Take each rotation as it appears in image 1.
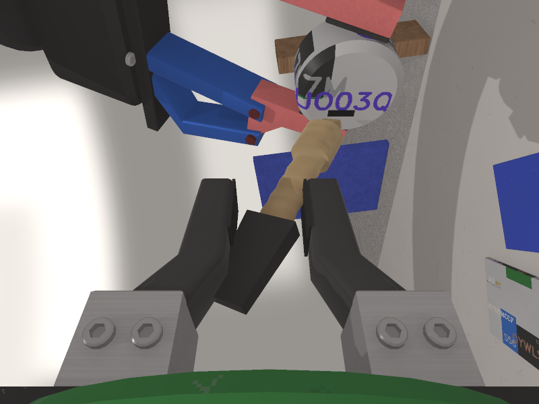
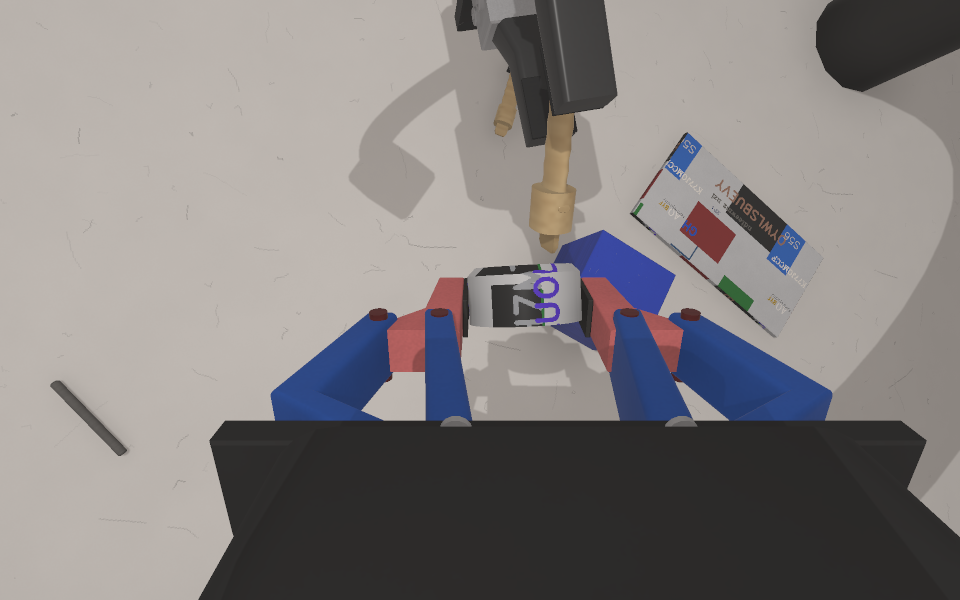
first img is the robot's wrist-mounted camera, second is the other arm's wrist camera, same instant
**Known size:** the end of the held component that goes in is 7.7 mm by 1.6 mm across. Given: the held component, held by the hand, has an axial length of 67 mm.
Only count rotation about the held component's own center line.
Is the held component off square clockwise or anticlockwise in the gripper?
anticlockwise
